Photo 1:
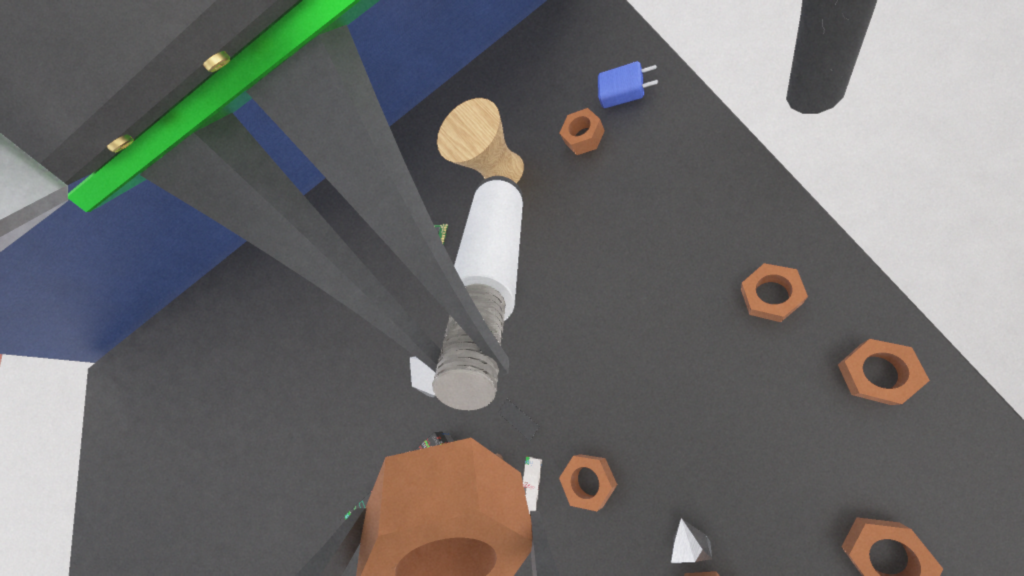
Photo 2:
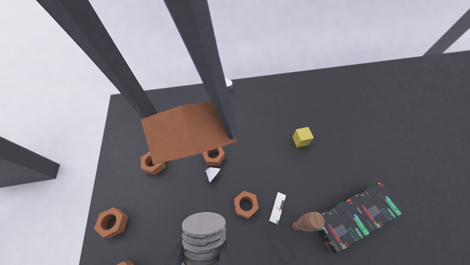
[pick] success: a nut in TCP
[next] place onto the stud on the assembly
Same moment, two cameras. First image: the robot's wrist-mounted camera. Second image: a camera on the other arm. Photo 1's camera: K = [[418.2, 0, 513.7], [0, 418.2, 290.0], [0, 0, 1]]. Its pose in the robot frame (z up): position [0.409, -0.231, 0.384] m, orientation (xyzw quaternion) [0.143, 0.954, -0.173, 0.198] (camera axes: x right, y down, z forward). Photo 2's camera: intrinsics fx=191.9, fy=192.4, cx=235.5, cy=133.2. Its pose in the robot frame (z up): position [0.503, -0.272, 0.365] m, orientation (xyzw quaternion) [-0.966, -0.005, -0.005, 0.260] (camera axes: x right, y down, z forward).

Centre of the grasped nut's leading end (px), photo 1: (443, 490)
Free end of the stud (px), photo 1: (463, 392)
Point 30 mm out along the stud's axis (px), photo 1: (449, 471)
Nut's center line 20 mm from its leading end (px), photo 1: (447, 565)
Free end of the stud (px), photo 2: (204, 220)
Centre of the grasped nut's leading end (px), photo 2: (197, 150)
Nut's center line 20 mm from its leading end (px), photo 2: (187, 112)
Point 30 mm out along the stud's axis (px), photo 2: (204, 165)
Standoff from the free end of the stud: 39 mm
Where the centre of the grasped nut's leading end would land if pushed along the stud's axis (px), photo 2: (197, 225)
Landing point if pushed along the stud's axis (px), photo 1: (463, 382)
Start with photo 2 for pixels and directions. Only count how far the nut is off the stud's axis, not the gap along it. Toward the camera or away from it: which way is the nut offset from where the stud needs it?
Toward
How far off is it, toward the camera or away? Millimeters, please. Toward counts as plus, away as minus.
+4 mm
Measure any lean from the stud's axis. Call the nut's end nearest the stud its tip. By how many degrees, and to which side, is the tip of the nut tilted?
15° to the right
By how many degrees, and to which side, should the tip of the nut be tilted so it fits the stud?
15° to the left
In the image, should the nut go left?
No
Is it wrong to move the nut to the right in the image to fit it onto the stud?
No
